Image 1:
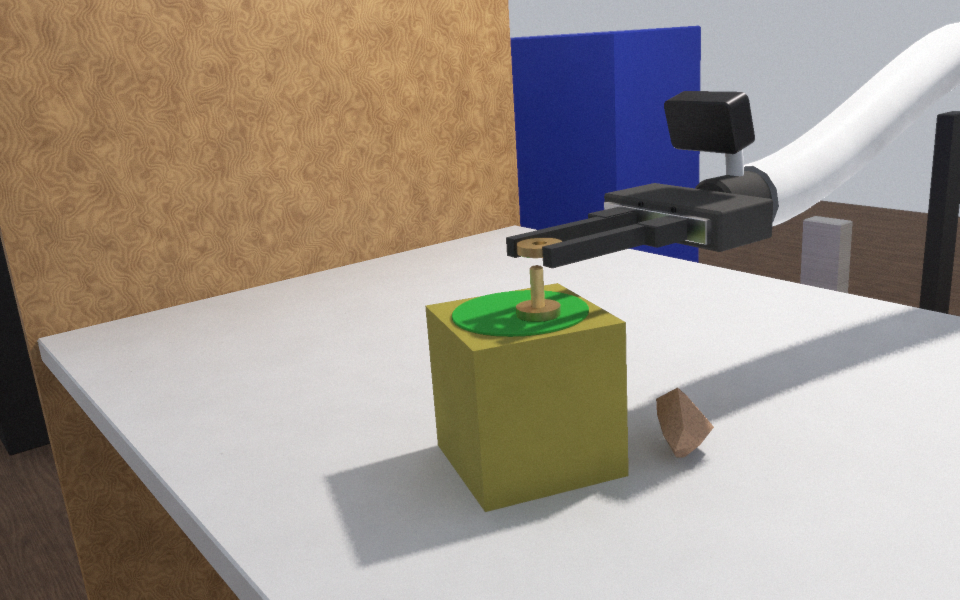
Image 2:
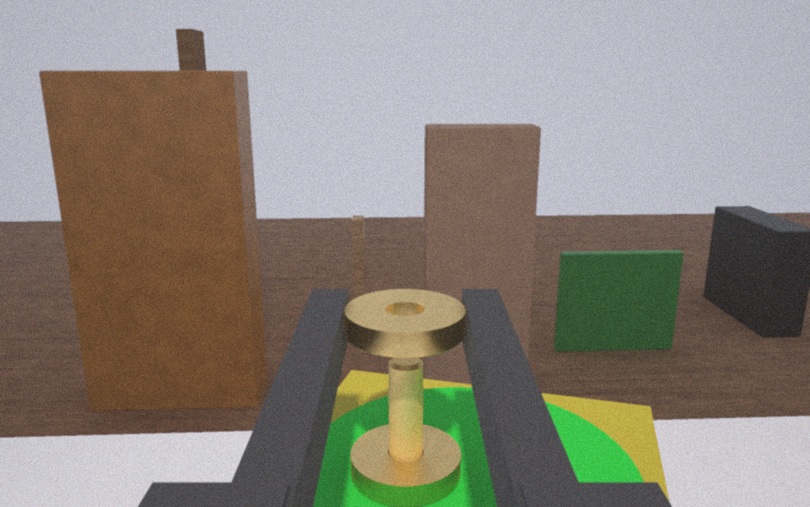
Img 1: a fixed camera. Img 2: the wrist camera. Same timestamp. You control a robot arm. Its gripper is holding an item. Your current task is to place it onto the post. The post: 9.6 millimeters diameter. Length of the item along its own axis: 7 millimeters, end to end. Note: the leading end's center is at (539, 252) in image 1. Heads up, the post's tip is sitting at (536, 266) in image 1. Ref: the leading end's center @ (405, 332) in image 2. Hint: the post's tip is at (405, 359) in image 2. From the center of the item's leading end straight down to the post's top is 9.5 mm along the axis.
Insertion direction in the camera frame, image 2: [0.00, 0.96, 0.28]
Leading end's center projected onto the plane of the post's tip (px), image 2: (405, 365)
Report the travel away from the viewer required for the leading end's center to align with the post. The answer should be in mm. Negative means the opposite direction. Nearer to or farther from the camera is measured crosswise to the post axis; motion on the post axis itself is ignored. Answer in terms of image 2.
3.6
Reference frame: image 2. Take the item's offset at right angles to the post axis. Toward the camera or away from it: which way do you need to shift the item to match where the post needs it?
Away
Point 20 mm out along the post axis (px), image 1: (534, 238)
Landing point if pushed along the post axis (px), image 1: (540, 265)
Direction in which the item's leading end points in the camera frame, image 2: [0.00, 0.96, 0.28]
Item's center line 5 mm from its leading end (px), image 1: (539, 245)
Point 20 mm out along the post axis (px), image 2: (405, 290)
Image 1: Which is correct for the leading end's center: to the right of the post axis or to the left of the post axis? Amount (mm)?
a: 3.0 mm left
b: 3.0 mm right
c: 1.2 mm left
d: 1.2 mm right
b
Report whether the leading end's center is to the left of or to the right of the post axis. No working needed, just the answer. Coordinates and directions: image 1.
Right
